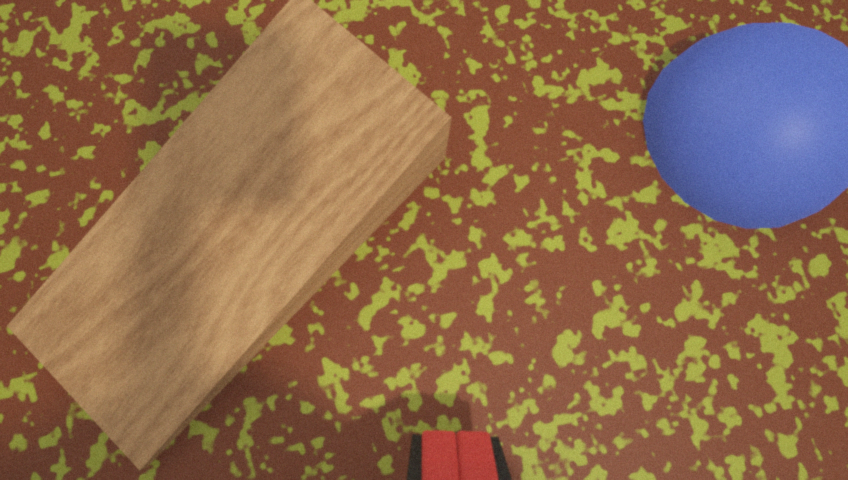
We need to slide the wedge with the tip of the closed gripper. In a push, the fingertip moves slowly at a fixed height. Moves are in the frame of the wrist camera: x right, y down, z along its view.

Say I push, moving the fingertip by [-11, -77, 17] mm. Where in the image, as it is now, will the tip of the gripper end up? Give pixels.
[408, 135]

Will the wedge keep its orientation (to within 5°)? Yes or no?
No
